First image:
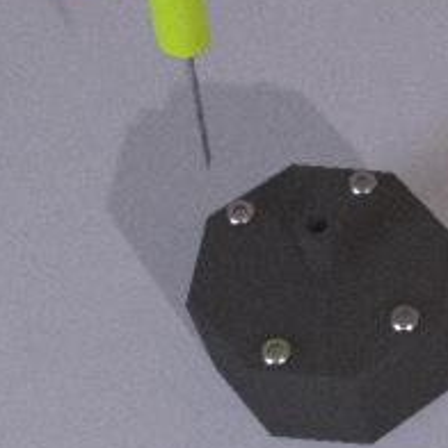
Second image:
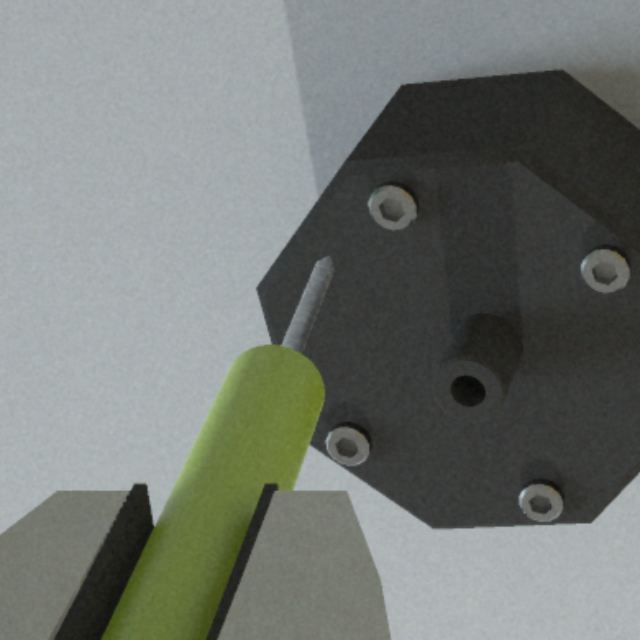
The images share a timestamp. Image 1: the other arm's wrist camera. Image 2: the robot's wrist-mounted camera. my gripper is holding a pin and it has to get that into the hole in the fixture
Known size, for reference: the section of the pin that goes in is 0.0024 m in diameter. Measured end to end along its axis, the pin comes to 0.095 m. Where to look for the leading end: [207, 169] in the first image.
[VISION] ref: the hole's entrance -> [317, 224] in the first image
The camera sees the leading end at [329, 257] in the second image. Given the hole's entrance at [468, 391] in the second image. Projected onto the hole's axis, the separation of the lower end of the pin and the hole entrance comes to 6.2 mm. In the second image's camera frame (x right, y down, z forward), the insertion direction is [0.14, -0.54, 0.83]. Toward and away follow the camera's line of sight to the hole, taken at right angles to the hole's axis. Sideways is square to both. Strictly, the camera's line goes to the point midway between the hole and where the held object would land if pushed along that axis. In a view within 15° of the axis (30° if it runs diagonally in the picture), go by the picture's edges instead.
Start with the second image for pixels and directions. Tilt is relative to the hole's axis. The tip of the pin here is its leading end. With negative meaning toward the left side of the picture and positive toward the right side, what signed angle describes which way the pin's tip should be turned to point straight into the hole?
+5°
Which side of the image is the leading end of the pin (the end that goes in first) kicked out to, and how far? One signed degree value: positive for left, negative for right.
5°
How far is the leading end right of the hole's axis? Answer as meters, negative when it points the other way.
-0.0238
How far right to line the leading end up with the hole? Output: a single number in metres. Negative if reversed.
+0.0238
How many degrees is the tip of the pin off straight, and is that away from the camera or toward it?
6°, away from the camera
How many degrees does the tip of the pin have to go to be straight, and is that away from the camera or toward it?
6°, toward the camera
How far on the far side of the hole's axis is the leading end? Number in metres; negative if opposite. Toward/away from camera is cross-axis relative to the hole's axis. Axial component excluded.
-0.0115
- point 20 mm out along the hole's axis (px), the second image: [433, 470]
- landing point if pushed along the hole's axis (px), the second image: [343, 236]
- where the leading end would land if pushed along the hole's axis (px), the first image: [214, 186]
